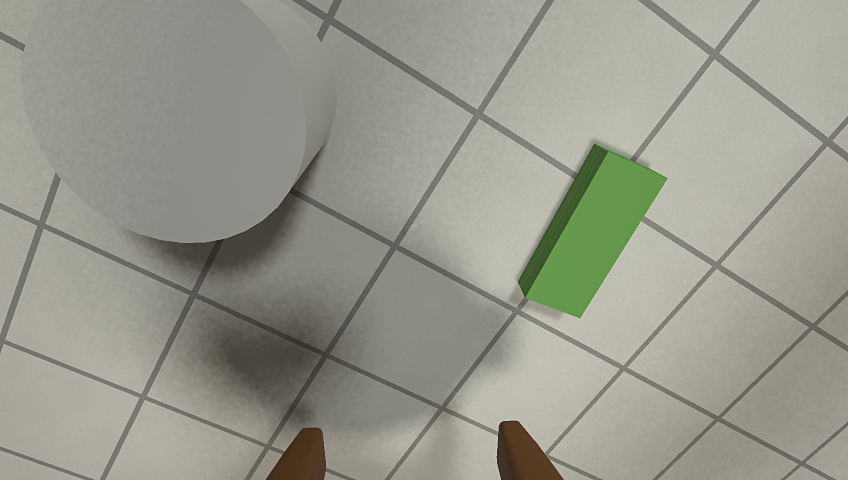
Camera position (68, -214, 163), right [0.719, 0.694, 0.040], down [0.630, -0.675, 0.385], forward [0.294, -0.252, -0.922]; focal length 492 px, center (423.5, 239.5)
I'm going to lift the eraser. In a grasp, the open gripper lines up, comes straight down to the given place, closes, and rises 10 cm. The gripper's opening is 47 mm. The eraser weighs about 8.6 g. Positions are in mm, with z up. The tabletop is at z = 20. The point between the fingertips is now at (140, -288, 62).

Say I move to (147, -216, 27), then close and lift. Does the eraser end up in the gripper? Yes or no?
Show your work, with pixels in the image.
Open fingertips: (512, 236) and (664, 233)
Their height above the table: 7 mm
Way in: clear.
The fingers overlap it by 4 mm from their tips.
Width at the pads: 27 mm
Once gripped, the pads press on it head-on.
Weight: about 8.6 g
Center of mass: (586, 234), 0 mm horizontally from the middle of where it's gripped
The pads can hold that.
Answer: Yes

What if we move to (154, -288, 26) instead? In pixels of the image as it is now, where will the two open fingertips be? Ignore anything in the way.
(370, 389) and (506, 384)

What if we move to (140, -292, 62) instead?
(313, 458) and (485, 451)

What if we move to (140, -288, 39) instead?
(335, 391) and (484, 386)
